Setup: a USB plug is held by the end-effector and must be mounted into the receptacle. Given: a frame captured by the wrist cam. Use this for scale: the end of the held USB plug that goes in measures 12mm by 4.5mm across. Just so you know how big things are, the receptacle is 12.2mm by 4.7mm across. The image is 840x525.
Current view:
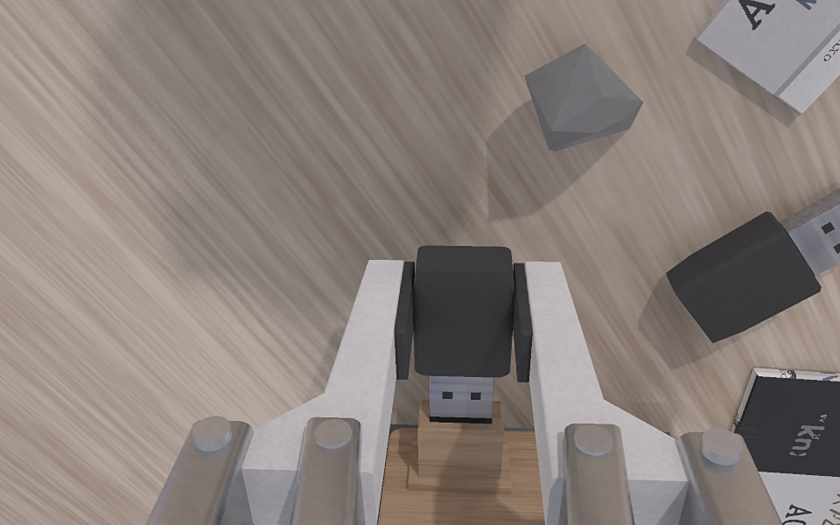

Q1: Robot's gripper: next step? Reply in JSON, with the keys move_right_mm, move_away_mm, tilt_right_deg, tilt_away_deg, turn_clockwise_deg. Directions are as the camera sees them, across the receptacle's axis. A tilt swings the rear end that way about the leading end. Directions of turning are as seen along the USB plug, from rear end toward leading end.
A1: {"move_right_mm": -0.1, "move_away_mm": 0.0, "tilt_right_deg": 0, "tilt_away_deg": 0, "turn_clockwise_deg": 0}
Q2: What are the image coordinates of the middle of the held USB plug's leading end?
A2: (461, 410)
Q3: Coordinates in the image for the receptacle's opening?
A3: (460, 414)
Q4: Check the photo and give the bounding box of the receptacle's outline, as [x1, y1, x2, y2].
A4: [428, 405, 492, 423]
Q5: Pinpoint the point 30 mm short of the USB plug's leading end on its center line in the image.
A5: (463, 280)
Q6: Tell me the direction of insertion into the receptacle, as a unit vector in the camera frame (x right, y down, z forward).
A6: [0.01, 0.85, 0.52]
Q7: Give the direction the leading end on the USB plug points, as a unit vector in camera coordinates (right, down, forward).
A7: [0.01, 0.85, 0.52]
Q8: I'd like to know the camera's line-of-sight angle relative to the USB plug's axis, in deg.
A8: 46.9 degrees
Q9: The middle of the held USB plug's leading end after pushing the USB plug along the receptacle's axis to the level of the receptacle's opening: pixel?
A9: (461, 414)
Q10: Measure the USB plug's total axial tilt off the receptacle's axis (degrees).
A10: 0.0 degrees
